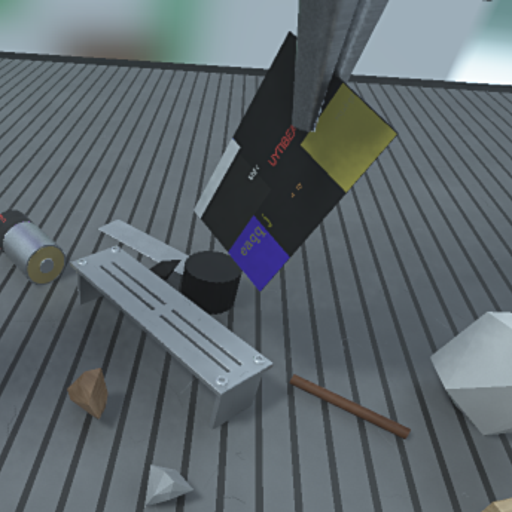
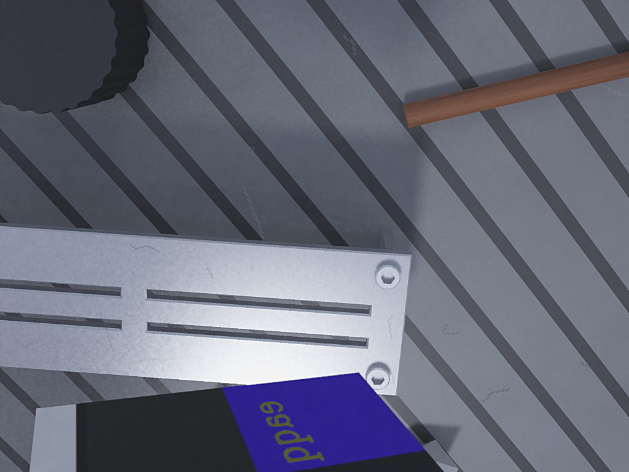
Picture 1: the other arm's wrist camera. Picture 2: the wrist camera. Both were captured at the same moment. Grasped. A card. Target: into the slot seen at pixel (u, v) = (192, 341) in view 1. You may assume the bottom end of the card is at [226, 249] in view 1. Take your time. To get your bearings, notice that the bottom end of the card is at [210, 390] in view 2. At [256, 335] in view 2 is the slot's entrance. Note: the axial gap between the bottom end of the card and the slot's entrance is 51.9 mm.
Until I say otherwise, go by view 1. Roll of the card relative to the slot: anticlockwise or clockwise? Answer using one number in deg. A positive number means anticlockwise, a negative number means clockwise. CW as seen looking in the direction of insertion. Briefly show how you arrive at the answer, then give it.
Across its leading end, its midline runs from [195, 212] to [258, 289]
Matched to the slot, that would run from [195, 212] to [258, 289]
So it's rolled about 0°
Final answer: 0
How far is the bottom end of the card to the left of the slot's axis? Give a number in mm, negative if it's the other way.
-7.5
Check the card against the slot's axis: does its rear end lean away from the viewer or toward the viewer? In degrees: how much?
Toward, 13°
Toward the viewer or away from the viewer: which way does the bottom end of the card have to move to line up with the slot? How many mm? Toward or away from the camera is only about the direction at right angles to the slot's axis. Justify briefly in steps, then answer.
View 1: leading end at [226, 249], slot at [192, 341]
View 2: leading end at [210, 390], slot at [256, 335]
Let g be the gap along the axis, d the offset away from view 1's camera, and s the offset to the right in view 1
s ≈ 7.5 mm
In view 1 it looks 46.7 mm out along the axis: 0.75 g + 0.66 d - 0.01 s = 46.7
In view 2 it looks 10.8 mm out along the axis: 0.44 g - 0.55 d - 0.71 s = 10.8
Solving: g = 51.7 mm, d = 12.1 mm
Final answer: Toward, 12.1 mm
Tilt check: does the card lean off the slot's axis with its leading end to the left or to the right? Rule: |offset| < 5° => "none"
Left
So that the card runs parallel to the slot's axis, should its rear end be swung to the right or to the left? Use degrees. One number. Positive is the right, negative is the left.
-17
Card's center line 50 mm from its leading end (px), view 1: [282, 166]
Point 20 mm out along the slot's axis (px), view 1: [198, 313]
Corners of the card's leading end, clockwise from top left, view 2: [46, 406], [351, 372], [351, 376], [46, 411]
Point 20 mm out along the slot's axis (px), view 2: [245, 374]
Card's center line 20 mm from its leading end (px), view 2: [236, 458]
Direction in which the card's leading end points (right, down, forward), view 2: [-0.33, -0.27, 0.91]
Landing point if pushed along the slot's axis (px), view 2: [250, 282]
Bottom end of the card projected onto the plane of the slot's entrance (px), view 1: [209, 330]
